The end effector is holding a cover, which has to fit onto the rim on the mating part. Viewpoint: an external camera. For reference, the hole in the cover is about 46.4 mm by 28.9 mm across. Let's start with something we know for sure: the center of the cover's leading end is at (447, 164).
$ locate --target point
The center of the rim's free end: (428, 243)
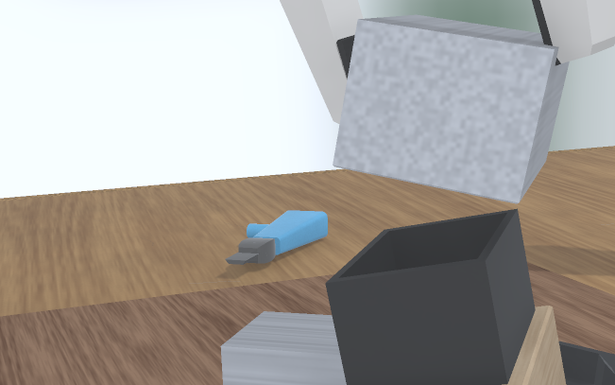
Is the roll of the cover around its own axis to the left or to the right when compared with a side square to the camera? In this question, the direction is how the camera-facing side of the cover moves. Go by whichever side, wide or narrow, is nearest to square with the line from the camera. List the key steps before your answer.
Across its leading end, its midline runs from (366, 148) to (533, 181)
Square to the camera, that would run from (364, 150) to (534, 179)
So it's rolled about 8° to the left
So: Left
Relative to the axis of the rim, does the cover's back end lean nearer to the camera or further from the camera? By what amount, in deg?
4° nearer
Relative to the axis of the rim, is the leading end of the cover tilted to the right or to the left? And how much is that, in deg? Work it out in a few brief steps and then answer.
Leading end at (447, 164)
20 mm back along its center line: (470, 54)
If it were straight, that would be at (427, 56)
The difference has a component of 42.1 px to the right
At about 5.78 px/mm, that's 42.1 / 5.78 = 7.3 mm
Its back end leans asin(7.3 / 20) = 21° that way, so its leading end points to the left
So: 21° left
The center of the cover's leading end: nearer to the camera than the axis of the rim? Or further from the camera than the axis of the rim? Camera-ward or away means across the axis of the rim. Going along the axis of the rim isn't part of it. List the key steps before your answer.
Leading end at (447, 164), rim at (428, 243)
Gap along the axis ≈ 14.2 mm
Pushed straight on, it lands at (461, 238)
Its miss has a component of 1.9 px nearer to the camera
Scale that way ≈ 0.99 px/mm
Offset = 1.9 / 0.99 = 1.9 mm
So: Nearer
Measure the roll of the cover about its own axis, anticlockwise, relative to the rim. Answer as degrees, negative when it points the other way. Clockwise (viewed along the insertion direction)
0
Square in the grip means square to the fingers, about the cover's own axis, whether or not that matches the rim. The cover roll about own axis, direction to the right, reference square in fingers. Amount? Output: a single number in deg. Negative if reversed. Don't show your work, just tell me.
+29
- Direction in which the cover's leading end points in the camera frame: [-0.13, 0.94, 0.31]
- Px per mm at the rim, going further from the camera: 1.0
